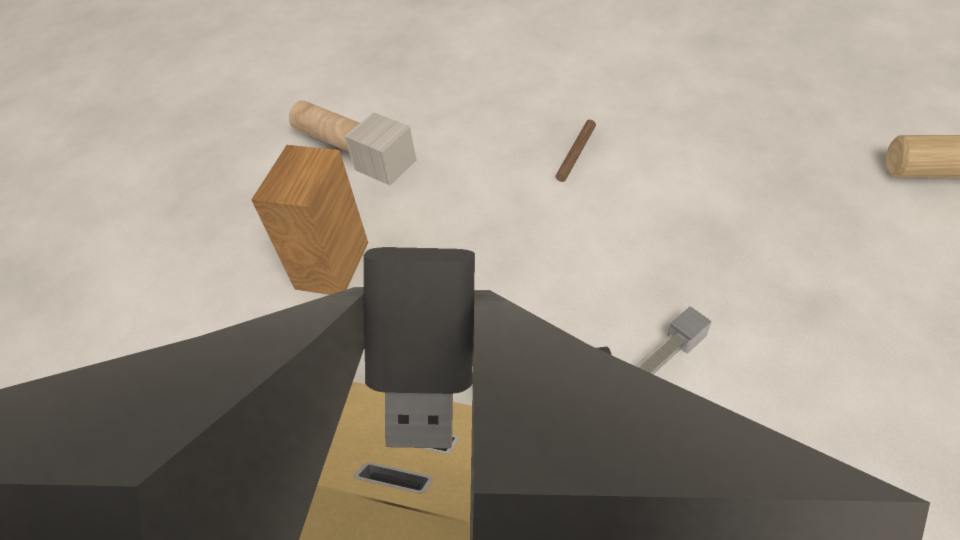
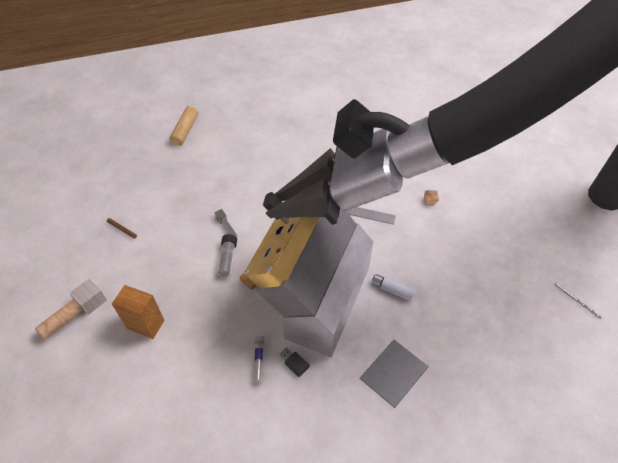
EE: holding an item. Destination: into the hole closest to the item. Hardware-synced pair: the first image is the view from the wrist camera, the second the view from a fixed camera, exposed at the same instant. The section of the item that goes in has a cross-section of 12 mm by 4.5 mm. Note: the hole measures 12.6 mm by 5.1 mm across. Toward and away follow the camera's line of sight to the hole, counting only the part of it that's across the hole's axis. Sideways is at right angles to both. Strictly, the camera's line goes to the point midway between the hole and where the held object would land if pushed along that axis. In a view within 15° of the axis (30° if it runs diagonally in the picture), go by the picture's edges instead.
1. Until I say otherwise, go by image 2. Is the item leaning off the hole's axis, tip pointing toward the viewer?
no

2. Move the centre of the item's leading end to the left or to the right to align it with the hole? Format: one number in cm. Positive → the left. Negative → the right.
0.40

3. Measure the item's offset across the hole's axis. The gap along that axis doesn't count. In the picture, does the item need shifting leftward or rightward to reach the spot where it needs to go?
It needs shifting leftward.

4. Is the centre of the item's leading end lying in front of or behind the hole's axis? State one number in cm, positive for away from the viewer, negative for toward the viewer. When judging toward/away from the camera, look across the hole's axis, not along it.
0.23

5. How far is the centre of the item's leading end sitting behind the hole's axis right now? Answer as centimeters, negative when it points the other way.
0.23

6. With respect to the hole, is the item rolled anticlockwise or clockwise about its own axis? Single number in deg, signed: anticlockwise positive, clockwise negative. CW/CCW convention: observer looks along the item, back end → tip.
14.5
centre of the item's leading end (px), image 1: [419, 442]
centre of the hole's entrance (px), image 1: [393, 477]
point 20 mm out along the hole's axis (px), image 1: [402, 377]
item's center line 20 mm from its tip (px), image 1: [419, 339]
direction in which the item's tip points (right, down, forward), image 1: [-0.03, 0.97, 0.25]
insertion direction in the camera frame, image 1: [-0.11, 0.98, 0.19]
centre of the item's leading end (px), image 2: [287, 219]
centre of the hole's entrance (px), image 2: [290, 228]
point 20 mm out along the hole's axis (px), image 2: [279, 215]
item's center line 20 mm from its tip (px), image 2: [276, 208]
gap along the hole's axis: 0.84 cm
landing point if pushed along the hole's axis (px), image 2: [292, 224]
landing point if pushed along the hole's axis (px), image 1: [415, 484]

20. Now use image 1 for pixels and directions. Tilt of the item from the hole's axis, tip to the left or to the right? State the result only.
right

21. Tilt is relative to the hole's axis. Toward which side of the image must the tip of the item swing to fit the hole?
Left
